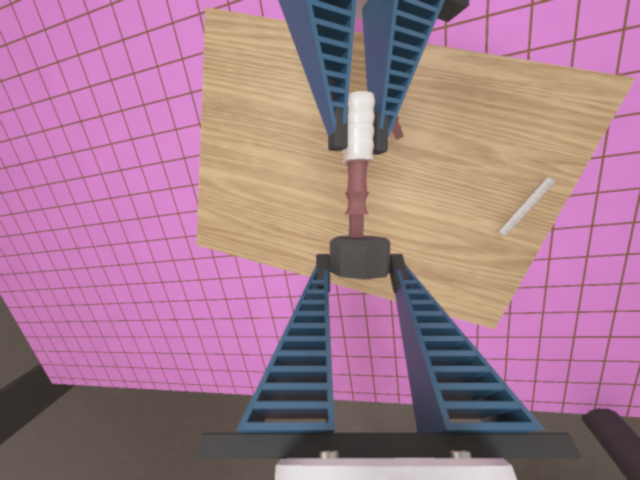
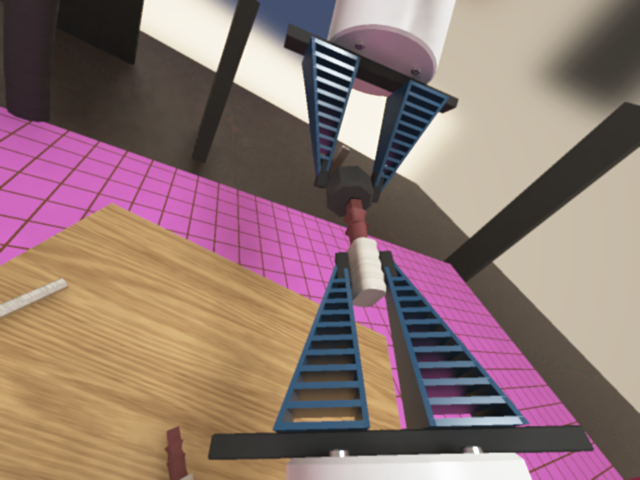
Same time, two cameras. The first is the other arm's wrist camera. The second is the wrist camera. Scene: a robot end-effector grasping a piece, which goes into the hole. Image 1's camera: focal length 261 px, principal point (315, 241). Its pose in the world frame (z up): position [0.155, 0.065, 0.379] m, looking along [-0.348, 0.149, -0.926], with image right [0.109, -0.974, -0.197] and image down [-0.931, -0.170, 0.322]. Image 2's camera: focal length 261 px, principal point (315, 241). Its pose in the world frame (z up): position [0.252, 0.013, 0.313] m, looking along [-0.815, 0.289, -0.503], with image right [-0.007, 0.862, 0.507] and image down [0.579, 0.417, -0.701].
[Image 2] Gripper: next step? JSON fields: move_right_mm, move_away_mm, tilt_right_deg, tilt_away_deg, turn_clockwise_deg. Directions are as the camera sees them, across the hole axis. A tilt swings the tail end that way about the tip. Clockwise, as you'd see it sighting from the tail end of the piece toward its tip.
{"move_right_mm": 0.0, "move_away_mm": -0.1, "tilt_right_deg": 0, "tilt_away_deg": 0, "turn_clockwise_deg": 0}
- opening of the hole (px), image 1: (356, 237)
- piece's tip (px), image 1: (356, 236)
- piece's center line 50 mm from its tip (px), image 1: (358, 123)
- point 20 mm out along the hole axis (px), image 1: (356, 193)
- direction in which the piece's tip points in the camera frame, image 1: [0.00, 0.99, 0.12]
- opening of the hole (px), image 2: (352, 203)
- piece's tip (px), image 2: (352, 203)
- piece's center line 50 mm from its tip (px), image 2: (364, 279)
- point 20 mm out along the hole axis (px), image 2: (356, 229)
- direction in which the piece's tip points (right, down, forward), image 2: [-0.02, -0.77, 0.64]
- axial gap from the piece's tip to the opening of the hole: 0.4 mm
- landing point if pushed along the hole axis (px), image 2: (352, 203)
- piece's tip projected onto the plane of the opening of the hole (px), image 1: (356, 237)
